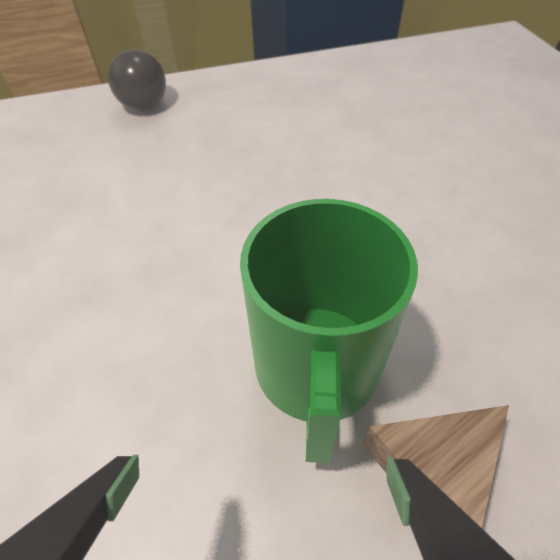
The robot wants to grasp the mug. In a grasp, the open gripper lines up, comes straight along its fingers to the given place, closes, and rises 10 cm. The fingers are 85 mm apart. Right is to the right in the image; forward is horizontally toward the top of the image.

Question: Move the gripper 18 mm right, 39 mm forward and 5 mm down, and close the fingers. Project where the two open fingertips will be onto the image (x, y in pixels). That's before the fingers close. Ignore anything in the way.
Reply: [205, 368] and [415, 370]

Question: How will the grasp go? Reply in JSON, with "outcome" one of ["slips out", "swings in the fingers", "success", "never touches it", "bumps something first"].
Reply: {"outcome": "slips out"}

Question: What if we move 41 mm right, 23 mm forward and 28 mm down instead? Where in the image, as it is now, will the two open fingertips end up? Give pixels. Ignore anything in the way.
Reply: [264, 425] and [464, 427]

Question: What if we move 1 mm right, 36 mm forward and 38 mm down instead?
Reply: [180, 404] and [363, 406]
